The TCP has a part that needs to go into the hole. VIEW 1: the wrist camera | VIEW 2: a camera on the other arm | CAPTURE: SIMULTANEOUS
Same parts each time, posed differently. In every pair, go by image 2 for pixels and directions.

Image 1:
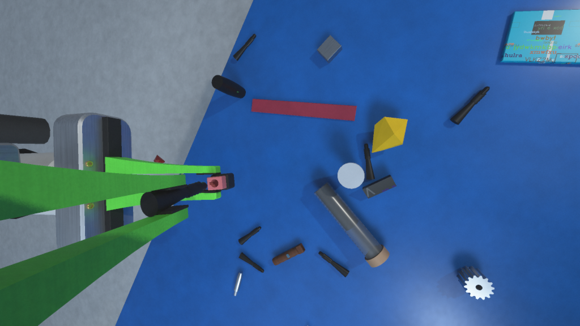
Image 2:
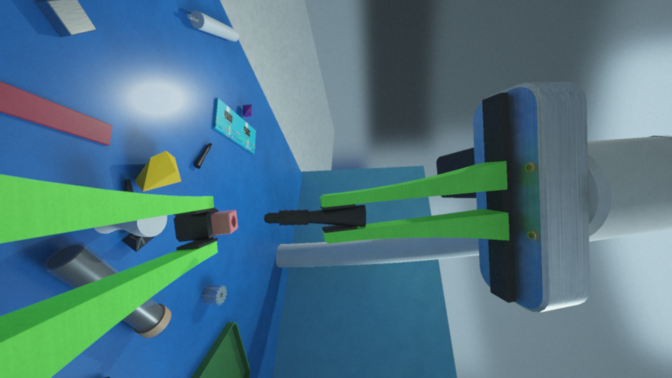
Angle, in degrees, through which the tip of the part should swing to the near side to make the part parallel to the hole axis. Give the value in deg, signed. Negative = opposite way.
1

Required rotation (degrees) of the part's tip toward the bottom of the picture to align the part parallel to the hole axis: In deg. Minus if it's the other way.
4

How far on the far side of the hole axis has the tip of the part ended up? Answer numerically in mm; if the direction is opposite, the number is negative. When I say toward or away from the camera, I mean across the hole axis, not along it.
-0.2

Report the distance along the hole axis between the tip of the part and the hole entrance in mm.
14.7 mm

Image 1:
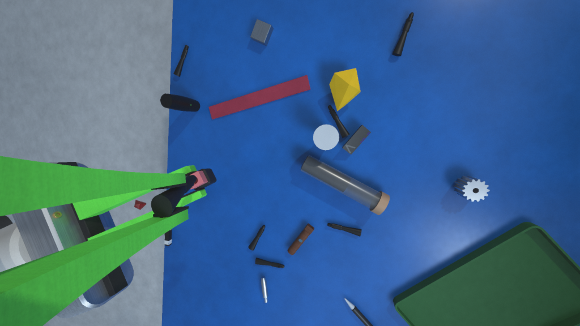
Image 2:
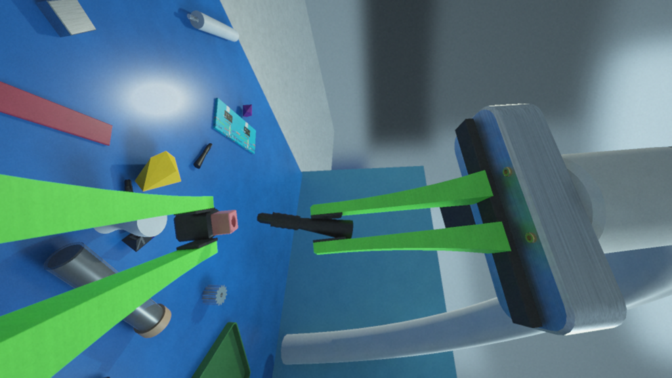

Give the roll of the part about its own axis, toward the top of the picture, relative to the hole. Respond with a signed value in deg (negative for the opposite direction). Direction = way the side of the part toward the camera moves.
14

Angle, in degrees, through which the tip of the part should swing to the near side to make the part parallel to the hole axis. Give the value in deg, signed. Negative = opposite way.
-5

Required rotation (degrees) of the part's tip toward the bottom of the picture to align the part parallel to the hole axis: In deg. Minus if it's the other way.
14

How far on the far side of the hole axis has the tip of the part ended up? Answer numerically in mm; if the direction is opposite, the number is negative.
4.9

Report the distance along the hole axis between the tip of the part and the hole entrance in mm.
10.1 mm

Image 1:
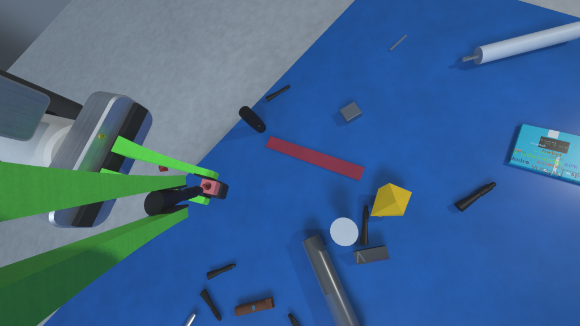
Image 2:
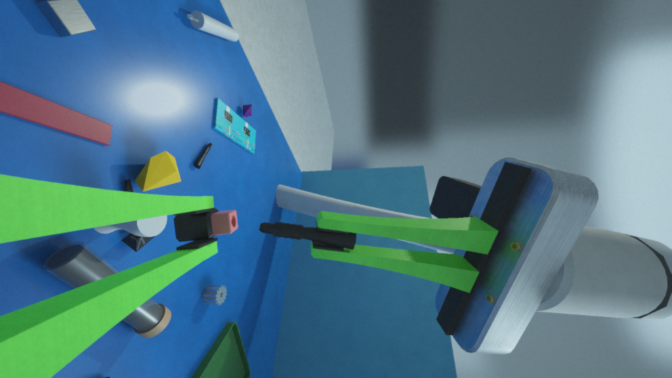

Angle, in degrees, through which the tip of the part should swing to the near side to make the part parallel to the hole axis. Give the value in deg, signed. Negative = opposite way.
-9

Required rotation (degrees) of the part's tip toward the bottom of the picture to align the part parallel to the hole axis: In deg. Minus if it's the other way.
14

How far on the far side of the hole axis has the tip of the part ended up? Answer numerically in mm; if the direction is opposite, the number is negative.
2.7

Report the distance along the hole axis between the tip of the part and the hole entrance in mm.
11.4 mm

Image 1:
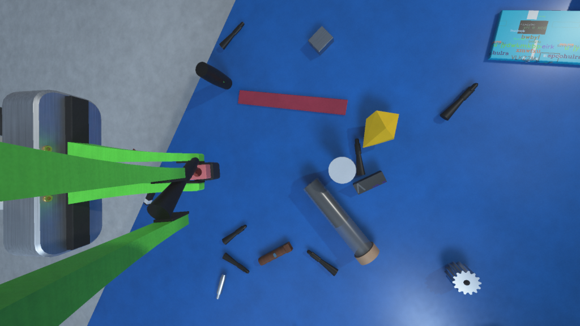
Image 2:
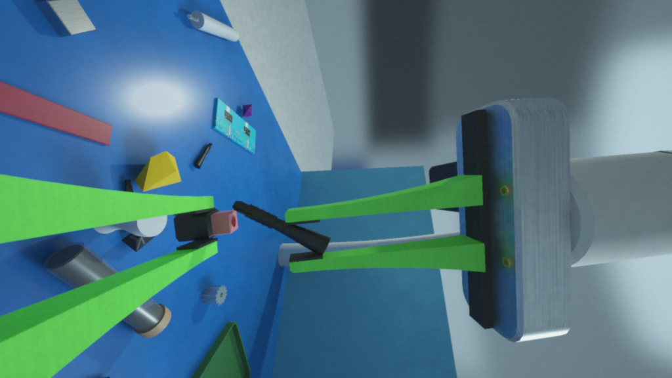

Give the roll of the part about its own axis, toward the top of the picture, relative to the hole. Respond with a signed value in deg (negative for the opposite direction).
-23

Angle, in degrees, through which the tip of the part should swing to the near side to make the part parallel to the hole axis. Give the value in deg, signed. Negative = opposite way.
-4

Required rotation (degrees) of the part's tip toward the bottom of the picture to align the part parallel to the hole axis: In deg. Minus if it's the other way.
31

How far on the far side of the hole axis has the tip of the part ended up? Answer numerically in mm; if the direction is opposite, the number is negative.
-0.7

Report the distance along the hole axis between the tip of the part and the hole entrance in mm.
1.1 mm

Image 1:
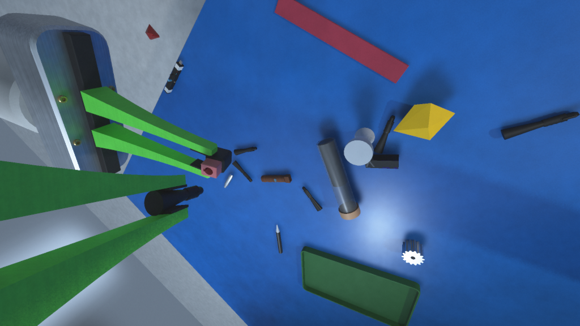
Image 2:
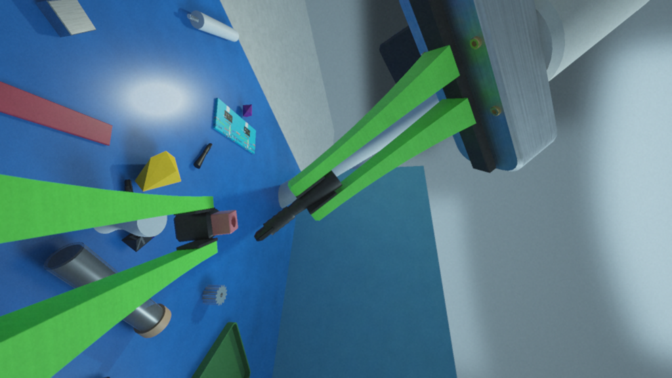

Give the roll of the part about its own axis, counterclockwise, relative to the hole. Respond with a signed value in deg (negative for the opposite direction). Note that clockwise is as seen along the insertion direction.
18

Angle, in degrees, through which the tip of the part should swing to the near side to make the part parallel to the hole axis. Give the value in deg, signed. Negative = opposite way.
5

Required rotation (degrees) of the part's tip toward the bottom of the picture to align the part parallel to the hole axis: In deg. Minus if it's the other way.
-32

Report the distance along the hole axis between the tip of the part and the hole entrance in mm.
9.8 mm

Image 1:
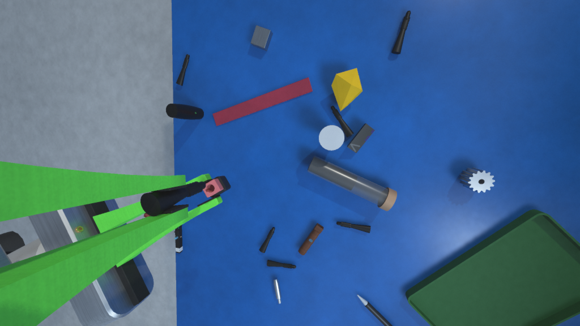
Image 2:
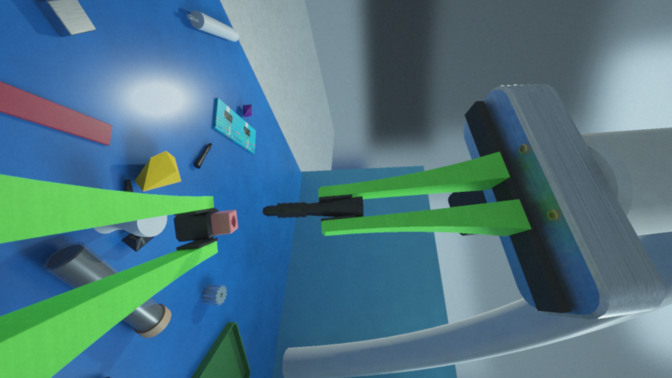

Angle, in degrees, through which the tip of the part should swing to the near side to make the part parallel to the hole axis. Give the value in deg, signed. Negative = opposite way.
6

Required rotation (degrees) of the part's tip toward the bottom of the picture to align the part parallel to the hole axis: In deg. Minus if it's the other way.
3

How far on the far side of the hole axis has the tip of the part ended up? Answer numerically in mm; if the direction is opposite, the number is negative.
2.0

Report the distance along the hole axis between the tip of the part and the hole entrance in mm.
14.0 mm
